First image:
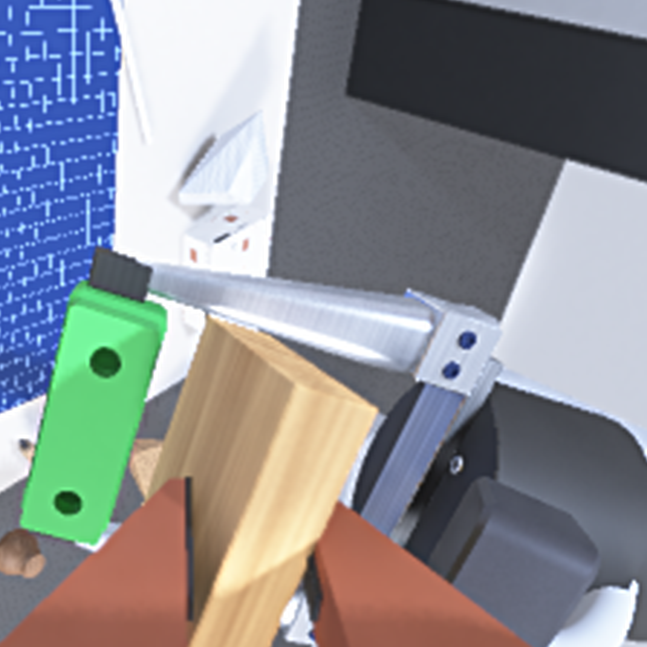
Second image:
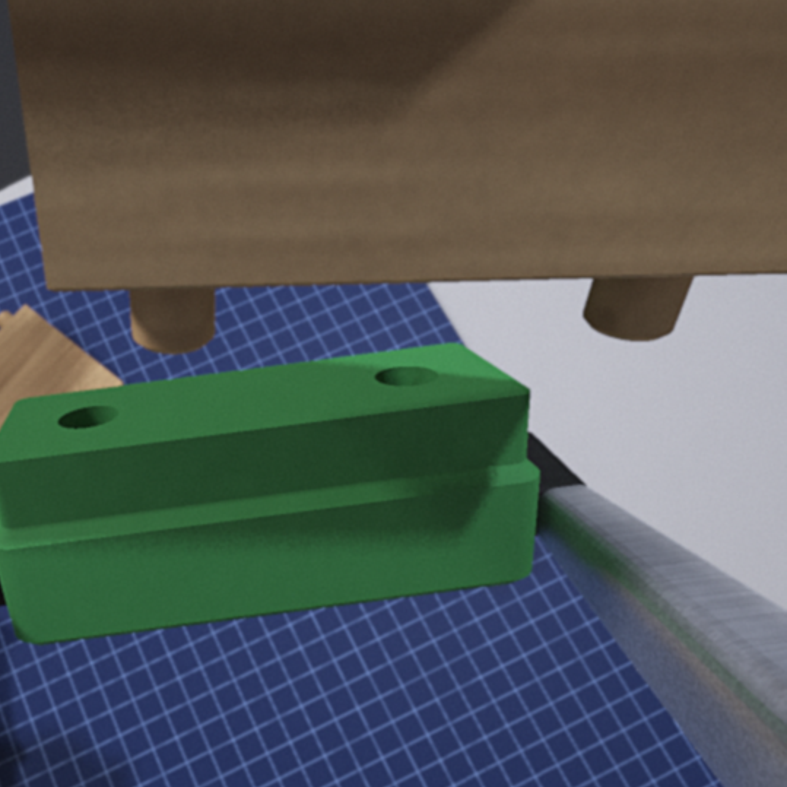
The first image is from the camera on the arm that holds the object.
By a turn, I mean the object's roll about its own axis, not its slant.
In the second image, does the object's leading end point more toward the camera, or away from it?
away
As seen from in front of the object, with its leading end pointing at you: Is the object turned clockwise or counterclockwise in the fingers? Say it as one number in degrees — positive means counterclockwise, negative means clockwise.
18.2
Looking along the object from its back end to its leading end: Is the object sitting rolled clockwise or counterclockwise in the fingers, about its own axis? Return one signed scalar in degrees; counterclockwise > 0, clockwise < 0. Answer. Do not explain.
-18.2
